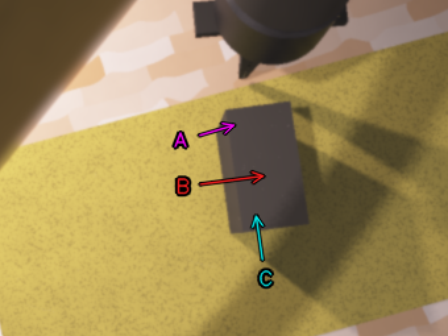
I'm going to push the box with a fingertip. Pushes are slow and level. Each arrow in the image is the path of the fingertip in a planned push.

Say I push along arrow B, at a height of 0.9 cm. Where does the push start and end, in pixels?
From (200, 184) to (263, 176)

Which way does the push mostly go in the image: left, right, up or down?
right

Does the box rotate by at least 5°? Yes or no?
No
